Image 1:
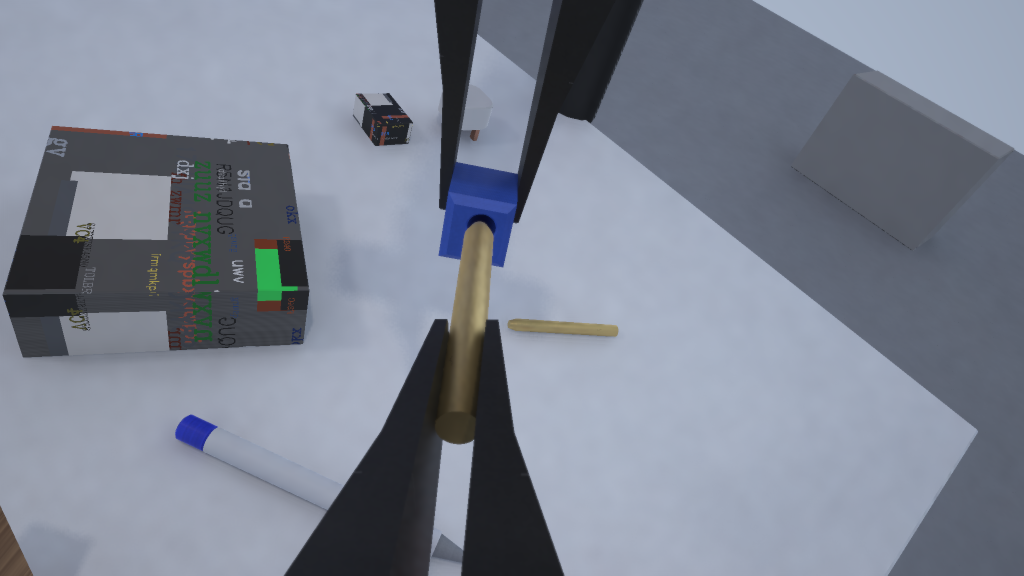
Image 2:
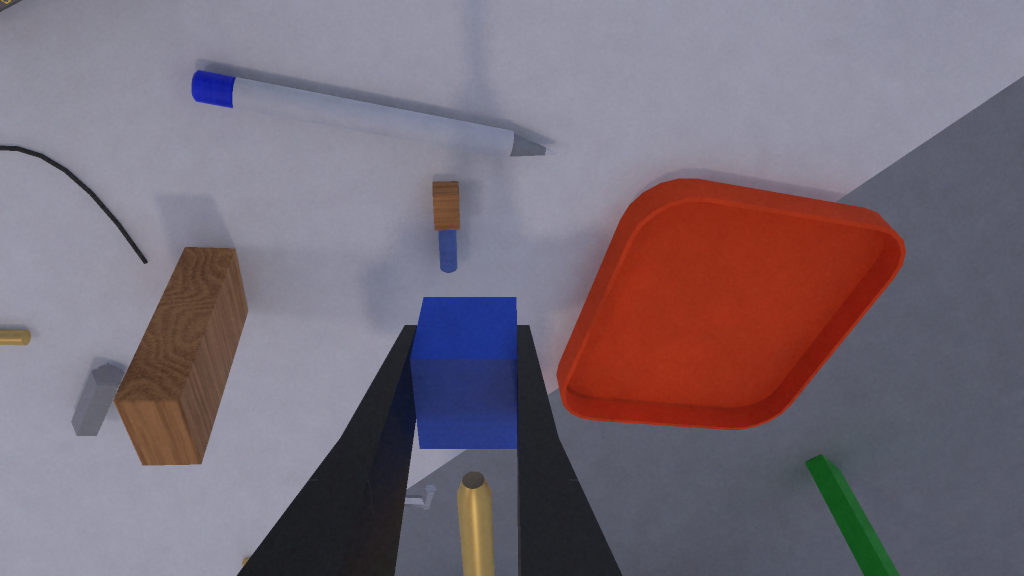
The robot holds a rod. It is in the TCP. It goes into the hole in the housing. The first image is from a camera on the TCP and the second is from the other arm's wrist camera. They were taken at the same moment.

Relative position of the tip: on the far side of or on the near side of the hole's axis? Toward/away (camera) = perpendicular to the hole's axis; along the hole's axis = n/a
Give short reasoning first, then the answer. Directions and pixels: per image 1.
Image 1: tip at (479, 229), hole at (481, 228)
Image 2: tip at (473, 479), hole at (475, 427)
Let g be the gap along the axis, d the offset away from image 1's camera, and s the offset to the right in image 1
s ≈ -0.4 mm
In image 1 it looks 0.4 mm out along the axis: 0.45 g + 0.89 d = 0.4
In image 2 it looks 11.5 mm out along the axis: 0.71 g - 0.69 d + 0.09 s = 11.5
Solving: g = 11.2 mm, d = -5.2 mm
=> near side
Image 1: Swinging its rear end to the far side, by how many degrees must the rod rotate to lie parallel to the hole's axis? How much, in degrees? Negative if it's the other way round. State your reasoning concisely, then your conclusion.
If it were straight, the rod would be seen about 27° from end-on
It's seen about 27° from end-on
Its rear end leans 27 - 27 = 0°
=> 0
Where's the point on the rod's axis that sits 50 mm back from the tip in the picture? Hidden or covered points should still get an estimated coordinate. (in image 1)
(467, 336)
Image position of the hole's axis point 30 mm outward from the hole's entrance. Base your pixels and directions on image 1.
(474, 280)
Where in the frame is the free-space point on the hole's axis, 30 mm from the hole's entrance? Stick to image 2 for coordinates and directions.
(479, 515)
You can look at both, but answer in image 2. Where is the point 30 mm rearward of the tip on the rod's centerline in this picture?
(478, 561)
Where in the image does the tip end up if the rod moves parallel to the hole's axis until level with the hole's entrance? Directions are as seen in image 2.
(471, 444)
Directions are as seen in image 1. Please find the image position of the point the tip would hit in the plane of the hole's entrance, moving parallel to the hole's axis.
(481, 212)
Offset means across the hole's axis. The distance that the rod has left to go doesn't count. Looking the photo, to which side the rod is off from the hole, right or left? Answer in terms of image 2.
Left
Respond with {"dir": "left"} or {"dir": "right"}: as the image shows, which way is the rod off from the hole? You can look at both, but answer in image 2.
{"dir": "left"}
